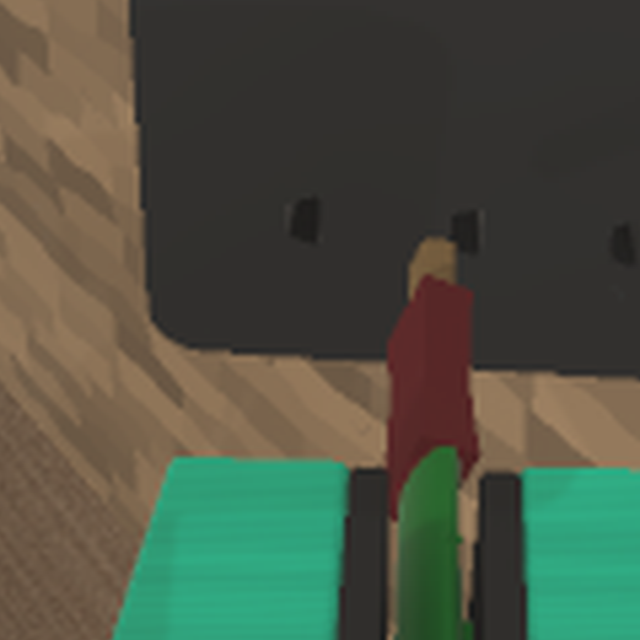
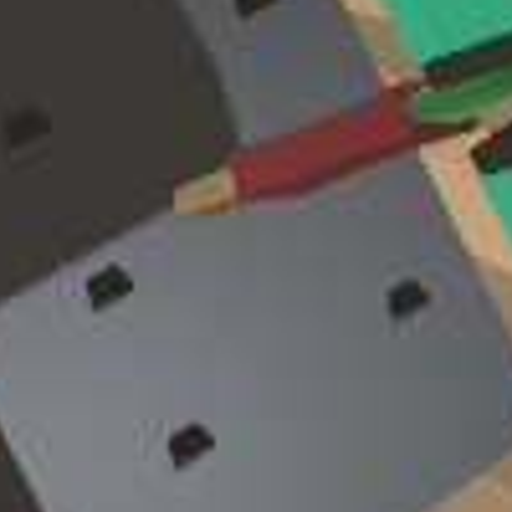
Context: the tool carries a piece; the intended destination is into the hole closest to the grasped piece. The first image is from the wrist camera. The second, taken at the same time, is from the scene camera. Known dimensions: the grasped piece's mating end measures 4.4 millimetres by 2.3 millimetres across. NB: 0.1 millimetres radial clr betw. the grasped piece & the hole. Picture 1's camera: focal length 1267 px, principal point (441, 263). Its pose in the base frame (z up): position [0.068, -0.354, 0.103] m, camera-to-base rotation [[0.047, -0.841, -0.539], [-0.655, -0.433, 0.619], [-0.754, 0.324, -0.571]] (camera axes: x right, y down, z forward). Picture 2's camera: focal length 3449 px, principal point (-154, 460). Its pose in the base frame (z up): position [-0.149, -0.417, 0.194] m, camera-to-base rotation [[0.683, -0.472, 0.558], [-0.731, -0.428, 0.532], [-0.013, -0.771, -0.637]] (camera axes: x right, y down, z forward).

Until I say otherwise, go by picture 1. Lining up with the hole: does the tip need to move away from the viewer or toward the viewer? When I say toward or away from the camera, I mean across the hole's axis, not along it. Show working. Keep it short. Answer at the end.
Picture 1: tip at (429, 259), hole at (466, 232)
Picture 2: tip at (193, 202), hole at (108, 286)
Let g be the gap along the axis, d the offset away from picture 1's camera, and s the offset to the right in picture 1
s ≈ -2.8 mm
In picture 1 it looks 2.0 mm out along the axis: 0.55 g + 0.83 d + 0.02 s = 2.0
In picture 2 it looks 7.9 mm out along the axis: 0.61 g - 0.77 d + 0.2 s = 7.9
Solving: g = 9.3 mm, d = -3.7 mm
So: Away
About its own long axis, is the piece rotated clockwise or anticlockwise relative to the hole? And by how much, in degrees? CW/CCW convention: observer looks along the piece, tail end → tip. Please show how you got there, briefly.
Across its tip, its midline runs from (415, 254) to (443, 264)
Matched to the hole, that would run from (414, 258) to (445, 260)
So it's rolled about 19° clockwise
So: 19° clockwise
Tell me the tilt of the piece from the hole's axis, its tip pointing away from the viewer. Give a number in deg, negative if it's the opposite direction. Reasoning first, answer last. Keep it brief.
Tip at (429, 259)
30 mm back along its center line: (427, 542)
If it were straight, that would be at (423, 568)
The difference has a component of 25.8 px toward the viewer
At about 12.51 px/mm, that's 25.8 / 12.51 = 2.1 mm
Its tail end leans asin(2.1 / 30) = 4° that way, so its tip points away from the viewer
So: 4
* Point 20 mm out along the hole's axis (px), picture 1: (469, 391)
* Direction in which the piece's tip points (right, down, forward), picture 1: [0.00, -0.52, 0.86]
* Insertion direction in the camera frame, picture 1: [0.00, -0.57, 0.82]
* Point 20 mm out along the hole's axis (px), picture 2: (274, 227)
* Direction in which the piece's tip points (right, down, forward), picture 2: [-0.56, 0.19, 0.80]
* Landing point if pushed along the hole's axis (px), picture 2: (119, 230)
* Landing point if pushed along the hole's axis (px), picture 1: (431, 194)
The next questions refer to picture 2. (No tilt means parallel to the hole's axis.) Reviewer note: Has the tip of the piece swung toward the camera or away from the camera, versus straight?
The tip has swung 4° toward the camera.
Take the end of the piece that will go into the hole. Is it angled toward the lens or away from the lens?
Toward the lens
